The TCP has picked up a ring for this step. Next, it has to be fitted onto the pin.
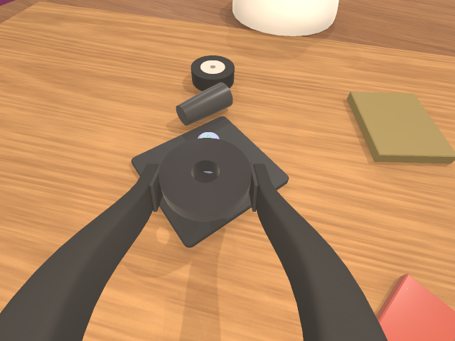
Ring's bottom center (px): [206, 181]
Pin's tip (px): [208, 138]
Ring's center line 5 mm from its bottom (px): [205, 175]
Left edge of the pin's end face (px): [199, 138]
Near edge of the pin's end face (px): [208, 144]
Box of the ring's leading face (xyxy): [162, 149, 249, 221]
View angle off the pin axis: 44.1°
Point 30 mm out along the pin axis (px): [205, 88]
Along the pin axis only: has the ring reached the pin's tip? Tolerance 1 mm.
Yes
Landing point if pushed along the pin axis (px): [206, 181]
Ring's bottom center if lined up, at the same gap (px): [208, 137]
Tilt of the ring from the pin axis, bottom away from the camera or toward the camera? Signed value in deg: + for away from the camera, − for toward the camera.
0.0
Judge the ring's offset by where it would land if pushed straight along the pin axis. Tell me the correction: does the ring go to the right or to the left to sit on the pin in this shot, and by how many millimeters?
To the right, 2.3 millimeters
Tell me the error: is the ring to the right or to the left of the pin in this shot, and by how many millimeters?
To the left, 2.3 millimeters
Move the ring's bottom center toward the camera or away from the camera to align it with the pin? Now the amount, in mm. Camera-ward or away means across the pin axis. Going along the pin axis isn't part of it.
Away, 27.2 mm
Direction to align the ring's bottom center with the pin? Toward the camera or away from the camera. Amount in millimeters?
Away, 27.2 mm
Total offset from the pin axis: 27.3 mm
